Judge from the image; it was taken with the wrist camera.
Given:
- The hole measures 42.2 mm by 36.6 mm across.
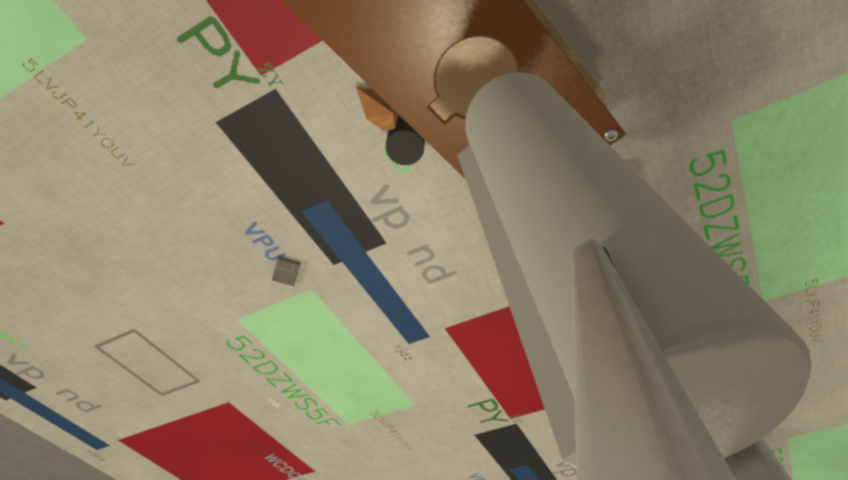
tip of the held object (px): (512, 120)
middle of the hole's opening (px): (476, 80)
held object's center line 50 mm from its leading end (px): (552, 181)
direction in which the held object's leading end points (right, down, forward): [-0.09, -0.54, 0.83]
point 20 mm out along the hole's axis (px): (479, 98)
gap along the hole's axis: 46.9 mm
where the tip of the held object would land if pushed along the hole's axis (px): (499, 74)

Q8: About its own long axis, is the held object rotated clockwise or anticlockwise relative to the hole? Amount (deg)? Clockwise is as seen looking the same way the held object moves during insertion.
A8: 0.0 degrees

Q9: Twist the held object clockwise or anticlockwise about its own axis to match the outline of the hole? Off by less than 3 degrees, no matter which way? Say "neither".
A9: neither

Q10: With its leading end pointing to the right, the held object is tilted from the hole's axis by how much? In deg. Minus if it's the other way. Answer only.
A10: -7.0

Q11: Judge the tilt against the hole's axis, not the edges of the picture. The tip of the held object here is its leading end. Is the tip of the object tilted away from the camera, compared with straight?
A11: Yes

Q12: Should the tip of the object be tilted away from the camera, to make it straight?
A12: No

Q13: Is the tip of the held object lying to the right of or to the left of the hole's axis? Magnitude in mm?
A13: right, 10.2 mm
